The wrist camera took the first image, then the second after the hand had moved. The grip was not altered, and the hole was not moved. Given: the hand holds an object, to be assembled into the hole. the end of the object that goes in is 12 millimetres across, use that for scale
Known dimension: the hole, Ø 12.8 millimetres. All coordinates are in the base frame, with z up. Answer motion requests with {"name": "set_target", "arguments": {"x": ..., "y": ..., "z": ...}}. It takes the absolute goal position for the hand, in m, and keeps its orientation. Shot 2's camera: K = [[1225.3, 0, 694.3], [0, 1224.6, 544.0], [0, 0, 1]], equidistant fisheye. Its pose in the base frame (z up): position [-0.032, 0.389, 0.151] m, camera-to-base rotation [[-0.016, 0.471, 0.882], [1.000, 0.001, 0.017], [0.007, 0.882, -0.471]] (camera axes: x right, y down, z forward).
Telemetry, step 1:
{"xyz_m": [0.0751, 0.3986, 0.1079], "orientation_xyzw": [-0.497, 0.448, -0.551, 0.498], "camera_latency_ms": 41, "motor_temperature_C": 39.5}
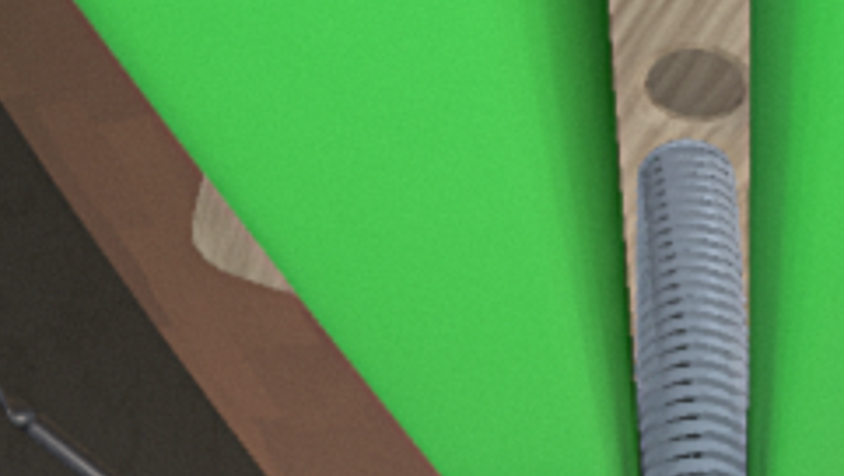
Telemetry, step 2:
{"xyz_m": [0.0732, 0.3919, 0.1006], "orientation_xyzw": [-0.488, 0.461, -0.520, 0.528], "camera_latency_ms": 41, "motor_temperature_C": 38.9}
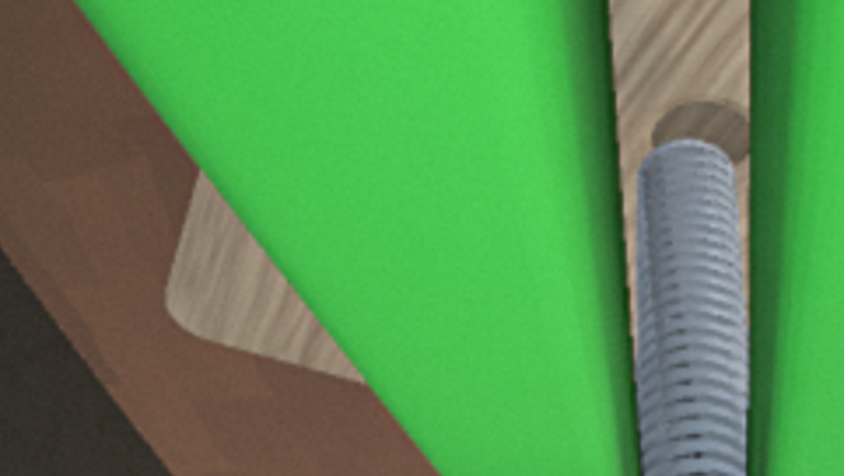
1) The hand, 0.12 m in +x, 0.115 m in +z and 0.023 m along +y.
{"name": "set_target", "arguments": {"x": 0.1932, "y": 0.4149, "z": 0.2156}}
